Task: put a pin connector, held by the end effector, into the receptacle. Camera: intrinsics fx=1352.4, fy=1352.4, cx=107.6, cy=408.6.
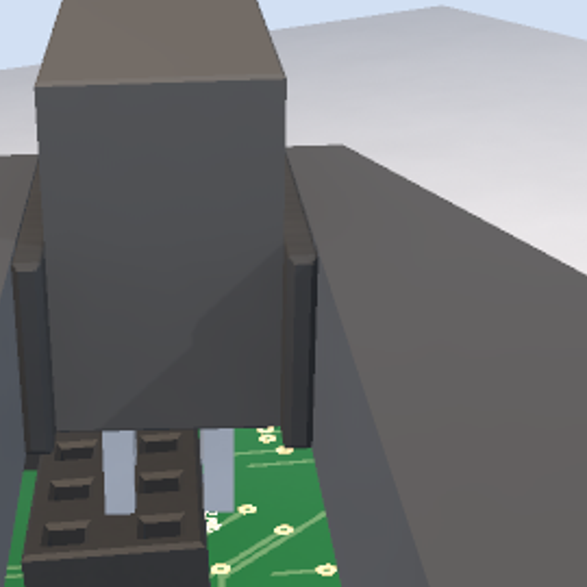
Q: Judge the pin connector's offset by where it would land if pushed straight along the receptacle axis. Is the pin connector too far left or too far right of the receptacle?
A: right
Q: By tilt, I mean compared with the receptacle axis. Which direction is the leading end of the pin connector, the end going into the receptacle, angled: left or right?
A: left
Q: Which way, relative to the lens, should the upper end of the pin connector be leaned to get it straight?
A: Away from the lens
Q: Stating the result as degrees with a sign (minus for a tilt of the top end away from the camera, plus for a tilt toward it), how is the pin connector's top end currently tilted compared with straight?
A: +3°
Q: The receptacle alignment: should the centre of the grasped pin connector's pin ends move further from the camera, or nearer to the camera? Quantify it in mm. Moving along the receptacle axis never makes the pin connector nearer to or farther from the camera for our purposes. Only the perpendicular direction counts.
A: Further, 0.4 mm
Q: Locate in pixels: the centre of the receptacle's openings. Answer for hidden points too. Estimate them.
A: (117, 465)
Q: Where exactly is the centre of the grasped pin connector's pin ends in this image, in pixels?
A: (167, 436)
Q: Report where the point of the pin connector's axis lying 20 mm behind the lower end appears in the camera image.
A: (163, 224)
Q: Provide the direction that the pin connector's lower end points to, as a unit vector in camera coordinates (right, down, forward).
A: [0.04, 0.89, 0.45]
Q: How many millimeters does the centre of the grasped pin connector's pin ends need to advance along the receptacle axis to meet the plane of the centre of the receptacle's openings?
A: 2.5 mm
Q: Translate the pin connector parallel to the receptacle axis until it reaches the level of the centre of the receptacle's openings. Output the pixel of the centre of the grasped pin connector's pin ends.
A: (170, 461)
